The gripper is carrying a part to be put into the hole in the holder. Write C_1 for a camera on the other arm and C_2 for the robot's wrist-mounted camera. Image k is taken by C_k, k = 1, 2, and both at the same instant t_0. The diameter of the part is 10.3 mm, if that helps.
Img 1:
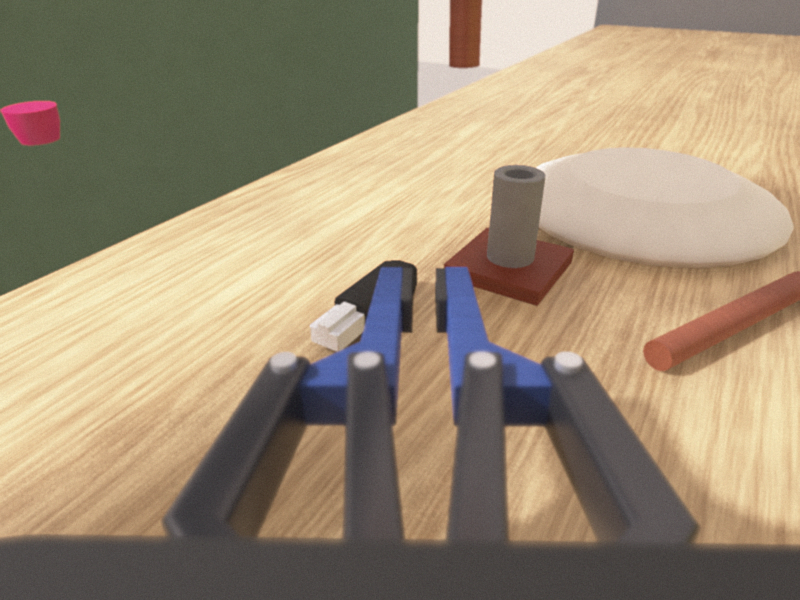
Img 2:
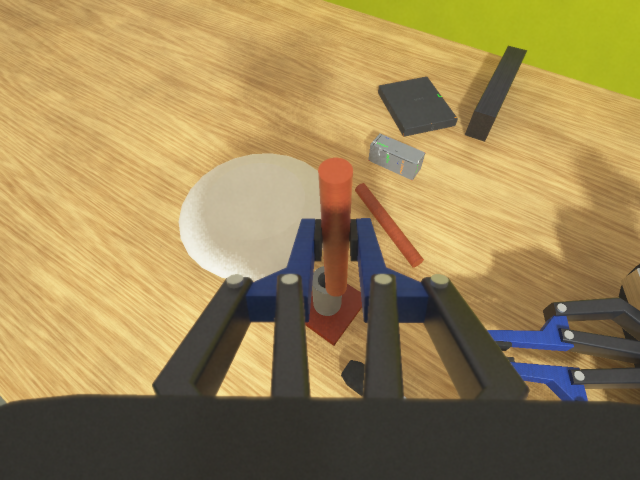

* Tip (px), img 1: (464, 65)
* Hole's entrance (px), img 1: (519, 172)
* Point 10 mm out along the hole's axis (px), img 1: (522, 146)
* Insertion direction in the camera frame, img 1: [0.01, 0.84, 0.54]
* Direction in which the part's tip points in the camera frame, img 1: [0.03, 0.85, 0.52]
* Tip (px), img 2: (336, 286)
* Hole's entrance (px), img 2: (327, 279)
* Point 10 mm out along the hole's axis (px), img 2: (327, 271)
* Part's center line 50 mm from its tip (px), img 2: (335, 231)
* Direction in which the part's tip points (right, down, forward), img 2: [0.04, 0.52, 0.85]
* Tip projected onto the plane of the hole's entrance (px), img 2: (335, 316)
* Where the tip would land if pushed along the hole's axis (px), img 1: (458, 178)
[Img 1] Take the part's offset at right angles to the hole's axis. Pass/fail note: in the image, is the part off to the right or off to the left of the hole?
Off to the left
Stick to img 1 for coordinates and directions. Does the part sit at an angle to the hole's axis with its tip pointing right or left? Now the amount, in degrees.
Right, 1.6 deg
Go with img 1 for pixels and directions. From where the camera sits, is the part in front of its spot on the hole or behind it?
in front
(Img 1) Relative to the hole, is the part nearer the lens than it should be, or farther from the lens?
Nearer
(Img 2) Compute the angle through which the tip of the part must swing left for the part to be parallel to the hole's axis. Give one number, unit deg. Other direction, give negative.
+1.0
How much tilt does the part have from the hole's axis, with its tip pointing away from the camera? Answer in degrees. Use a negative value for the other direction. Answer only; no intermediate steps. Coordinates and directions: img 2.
+1.4
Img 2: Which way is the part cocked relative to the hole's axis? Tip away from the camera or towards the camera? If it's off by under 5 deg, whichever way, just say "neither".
neither
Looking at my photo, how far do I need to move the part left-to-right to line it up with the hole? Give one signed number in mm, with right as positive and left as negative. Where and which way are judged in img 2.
-5 mm
